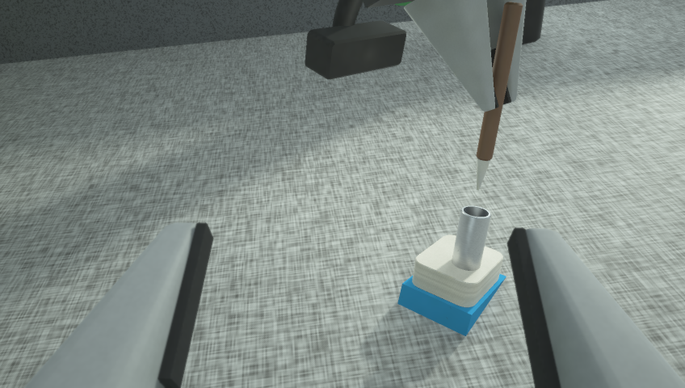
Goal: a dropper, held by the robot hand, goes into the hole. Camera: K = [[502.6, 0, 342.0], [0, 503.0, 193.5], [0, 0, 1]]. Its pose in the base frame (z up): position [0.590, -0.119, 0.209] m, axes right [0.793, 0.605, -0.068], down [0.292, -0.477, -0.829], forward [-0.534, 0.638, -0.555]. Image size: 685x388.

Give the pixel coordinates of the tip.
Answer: (477, 189)

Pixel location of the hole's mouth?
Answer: (476, 211)

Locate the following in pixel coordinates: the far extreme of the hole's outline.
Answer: (476, 206)

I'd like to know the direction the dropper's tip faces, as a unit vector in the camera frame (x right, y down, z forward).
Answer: [-0.07, 0.92, 0.39]

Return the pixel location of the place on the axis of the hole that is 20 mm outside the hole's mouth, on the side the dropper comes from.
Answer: (483, 175)

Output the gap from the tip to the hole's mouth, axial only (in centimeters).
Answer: 0.91 cm

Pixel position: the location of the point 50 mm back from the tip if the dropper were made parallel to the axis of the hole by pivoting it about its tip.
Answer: (496, 95)

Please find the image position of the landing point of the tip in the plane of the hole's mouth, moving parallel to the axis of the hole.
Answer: (474, 205)

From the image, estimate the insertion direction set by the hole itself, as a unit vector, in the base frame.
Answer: [0.00, -0.23, -0.97]

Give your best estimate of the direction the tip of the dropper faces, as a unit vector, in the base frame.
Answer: [0.00, -0.23, -0.97]

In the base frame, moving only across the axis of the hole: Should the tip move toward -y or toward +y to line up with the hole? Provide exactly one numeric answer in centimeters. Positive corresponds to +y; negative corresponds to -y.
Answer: -0.70

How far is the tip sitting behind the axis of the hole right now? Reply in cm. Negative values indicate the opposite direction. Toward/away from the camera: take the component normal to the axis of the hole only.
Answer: 0.81

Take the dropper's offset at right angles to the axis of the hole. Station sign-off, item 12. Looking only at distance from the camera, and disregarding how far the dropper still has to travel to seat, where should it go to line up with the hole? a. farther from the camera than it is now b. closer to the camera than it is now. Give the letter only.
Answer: b

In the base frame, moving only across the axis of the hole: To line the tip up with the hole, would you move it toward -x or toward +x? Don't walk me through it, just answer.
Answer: +x

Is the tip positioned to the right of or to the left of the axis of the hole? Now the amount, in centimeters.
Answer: left, 0.12 cm
